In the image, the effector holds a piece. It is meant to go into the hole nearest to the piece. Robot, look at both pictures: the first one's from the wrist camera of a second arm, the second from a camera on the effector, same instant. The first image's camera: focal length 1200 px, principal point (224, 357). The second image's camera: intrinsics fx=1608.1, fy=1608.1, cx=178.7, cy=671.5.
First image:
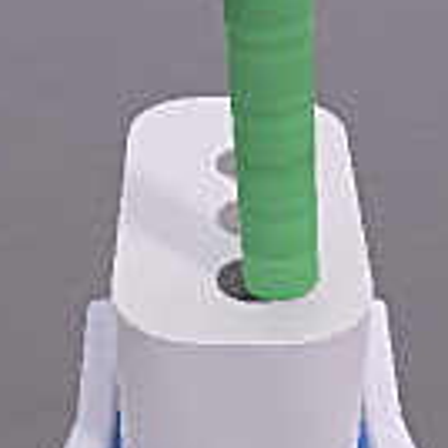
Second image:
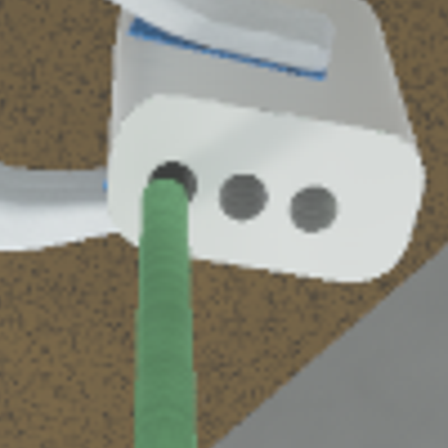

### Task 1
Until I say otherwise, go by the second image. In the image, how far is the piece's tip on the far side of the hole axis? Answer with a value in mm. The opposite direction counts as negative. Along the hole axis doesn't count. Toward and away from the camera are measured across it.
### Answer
2.1
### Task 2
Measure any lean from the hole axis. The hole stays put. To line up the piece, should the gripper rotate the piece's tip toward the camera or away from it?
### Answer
Rotate the tip 4° toward the camera.
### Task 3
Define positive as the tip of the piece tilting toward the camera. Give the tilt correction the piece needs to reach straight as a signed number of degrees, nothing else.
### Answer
4
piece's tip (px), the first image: (281, 278)
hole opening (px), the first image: (255, 279)
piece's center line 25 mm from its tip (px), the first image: (268, 12)
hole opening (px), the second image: (172, 185)
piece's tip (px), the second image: (164, 201)
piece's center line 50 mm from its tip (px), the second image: (164, 349)
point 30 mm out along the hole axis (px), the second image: (173, 282)
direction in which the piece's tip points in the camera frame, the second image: [-0.01, -0.59, 0.81]
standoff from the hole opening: 0.7 mm
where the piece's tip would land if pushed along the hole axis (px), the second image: (164, 199)
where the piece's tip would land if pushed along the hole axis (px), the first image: (281, 284)
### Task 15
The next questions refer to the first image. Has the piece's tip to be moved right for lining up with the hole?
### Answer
no
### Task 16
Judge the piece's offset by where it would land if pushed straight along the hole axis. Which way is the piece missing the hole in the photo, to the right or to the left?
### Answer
It's missing it to the right.
